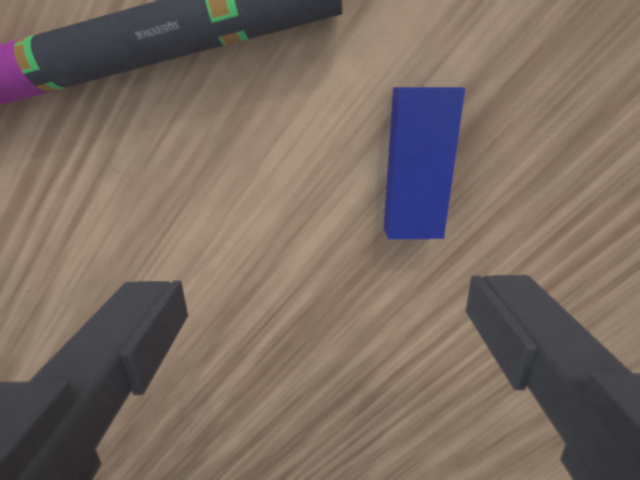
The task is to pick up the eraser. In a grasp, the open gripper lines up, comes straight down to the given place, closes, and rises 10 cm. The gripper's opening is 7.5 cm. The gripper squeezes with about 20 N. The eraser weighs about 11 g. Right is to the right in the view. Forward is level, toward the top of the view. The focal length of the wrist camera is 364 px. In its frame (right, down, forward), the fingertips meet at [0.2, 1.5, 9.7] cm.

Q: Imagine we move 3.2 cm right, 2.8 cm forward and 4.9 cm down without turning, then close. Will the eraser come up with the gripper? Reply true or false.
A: true

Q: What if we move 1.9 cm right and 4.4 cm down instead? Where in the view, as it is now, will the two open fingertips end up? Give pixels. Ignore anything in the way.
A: [275, 235] and [475, 231]

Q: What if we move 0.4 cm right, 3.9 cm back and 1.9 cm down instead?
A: [231, 360] and [441, 357]

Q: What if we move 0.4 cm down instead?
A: [190, 289] and [461, 285]

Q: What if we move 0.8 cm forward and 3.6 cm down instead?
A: [217, 221] and [433, 217]
